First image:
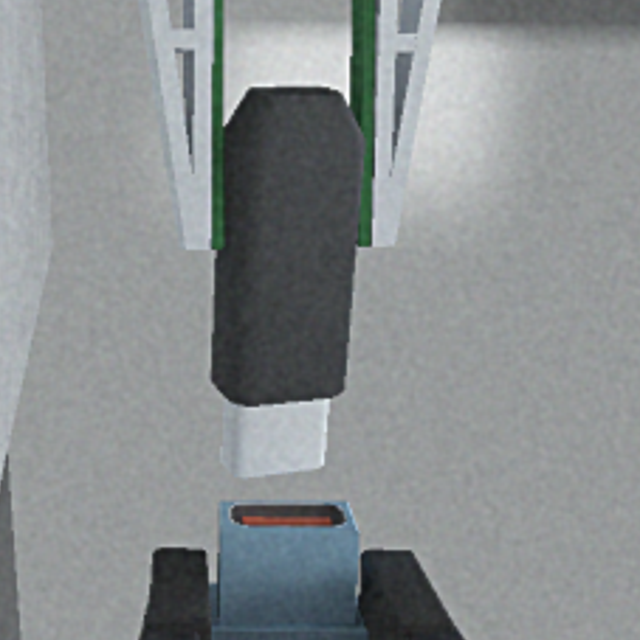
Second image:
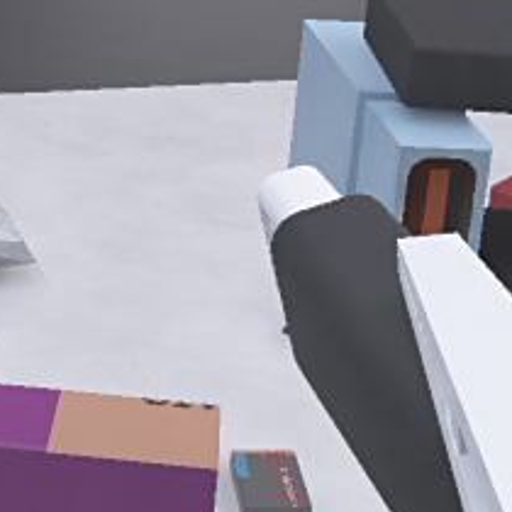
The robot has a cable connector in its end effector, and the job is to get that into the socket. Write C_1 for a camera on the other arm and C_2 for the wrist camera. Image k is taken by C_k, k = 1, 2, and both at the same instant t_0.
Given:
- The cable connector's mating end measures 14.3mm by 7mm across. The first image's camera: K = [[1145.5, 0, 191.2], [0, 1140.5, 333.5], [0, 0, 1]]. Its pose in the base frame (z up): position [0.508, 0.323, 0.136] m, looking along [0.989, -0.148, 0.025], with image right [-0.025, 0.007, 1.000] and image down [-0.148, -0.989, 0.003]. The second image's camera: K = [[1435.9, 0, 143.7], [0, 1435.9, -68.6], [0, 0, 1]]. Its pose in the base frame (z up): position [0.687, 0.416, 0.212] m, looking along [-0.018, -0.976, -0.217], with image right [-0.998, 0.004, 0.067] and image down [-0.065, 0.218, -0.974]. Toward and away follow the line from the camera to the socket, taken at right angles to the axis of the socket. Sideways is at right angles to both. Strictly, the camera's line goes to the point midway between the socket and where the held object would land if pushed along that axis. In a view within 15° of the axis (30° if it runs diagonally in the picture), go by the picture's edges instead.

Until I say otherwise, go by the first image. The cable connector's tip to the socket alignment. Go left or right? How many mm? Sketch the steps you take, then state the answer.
Leading end at [272, 463], socket at [287, 514]
Gap along the axis ≈ 1.6 mm
Pushed straight in, it lands at [272, 473]
Its miss has a component of 16.1 px left
Scale that way ≈ 7.34 px/mm
Offset = 16.1 / 7.34 = 2.2 mm
So: right, 2.2 mm
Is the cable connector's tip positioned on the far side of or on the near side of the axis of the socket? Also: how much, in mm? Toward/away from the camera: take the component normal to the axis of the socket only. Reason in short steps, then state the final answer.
The first image: leading end at [272, 463], socket at [287, 514]
The second image: leading end at [298, 232], socket at [435, 223]
Let g be the gap along the axis, d the offset away from the first image's camera, and s the offset to the right in the first image
s ≈ -2.2 mm
In the first image it looks 7.2 mm out along the axis: 0.92 g + 0.39 d = 7.2
In the second image it looks -7.0 mm out along the axis: 0.49 g - 0.62 d - 0.61 s = -7.0
Solving: g = 1.6 mm, d = 14.7 mm
So: far side, 14.7 mm
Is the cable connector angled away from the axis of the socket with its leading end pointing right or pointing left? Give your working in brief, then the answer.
Leading end at [272, 463]
50 mm back along its center line: [293, 113]
If it were straight, that would be at [283, 108]
The difference has a component of 10.5 px right
At about 7.74 px/mm, that's 10.5 / 7.74 = 1.4 mm
Its back end leans asin(1.4 / 50) = 2° that way, so its leading end points left
So: left
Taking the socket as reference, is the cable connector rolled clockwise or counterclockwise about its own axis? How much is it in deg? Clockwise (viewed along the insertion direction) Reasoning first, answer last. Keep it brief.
Across its leading end, its midline runs from [225, 469] to [318, 457]
Matched to the socket, that would run from [222, 462] to [322, 464]
So it's rolled about 17° counterclockwise
So: counterclockwise, 17 degrees
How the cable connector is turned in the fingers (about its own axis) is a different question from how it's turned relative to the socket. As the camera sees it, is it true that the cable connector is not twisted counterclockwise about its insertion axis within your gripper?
No
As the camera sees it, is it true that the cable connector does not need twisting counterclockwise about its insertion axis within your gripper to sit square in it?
Yes
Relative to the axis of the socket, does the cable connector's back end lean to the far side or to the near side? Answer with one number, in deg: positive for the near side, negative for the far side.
6
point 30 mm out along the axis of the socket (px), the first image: [294, 290]
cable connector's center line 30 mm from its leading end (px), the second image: [415, 383]
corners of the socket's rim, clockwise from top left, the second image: [409, 156], [479, 158], [461, 290], [392, 288]
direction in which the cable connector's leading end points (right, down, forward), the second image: [-0.21, -0.21, 0.95]
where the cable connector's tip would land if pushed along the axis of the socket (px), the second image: [295, 226]
